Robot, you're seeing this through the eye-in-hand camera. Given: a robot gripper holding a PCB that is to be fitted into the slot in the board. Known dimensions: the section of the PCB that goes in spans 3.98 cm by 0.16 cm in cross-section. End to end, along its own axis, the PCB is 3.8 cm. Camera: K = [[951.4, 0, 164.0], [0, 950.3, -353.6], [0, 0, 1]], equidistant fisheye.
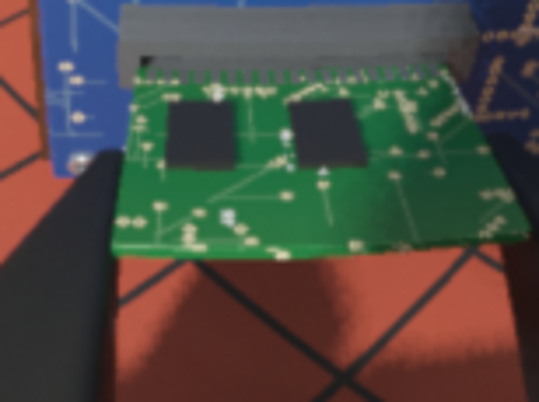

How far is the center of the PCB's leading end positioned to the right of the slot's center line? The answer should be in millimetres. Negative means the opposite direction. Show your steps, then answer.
Leading end at (292, 74), slot at (300, 66)
Gap along the axis ≈ 1.9 mm
Pushed straight in, it lands at (291, 64)
Its miss has a component of 9.3 px left
Scale that way ≈ 7.71 px/mm
Offset = 9.3 / 7.71 = 1.2 mm
=> -1.2
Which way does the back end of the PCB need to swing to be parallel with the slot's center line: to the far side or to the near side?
far side
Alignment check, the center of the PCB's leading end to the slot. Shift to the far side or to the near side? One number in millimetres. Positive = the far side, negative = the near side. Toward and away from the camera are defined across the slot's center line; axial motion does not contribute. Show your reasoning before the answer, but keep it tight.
Leading end at (292, 74), slot at (300, 66)
Gap along the axis ≈ 1.9 mm
Pushed straight in, it lands at (291, 64)
Its miss has a component of 4.1 px to the near side
Scale that way ≈ 5.13 px/mm
Offset = 4.1 / 5.13 = 0.8 mm
=> 0.8
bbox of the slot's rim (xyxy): [139, 51, 457, 74]
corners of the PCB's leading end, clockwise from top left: (137, 67), (443, 63), (441, 73), (137, 78)
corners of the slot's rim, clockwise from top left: (139, 55), (457, 51), (452, 69), (139, 74)
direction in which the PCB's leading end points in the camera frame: [0.04, -0.04, 1.00]
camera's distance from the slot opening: 12.8 cm
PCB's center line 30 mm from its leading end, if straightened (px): (316, 267)
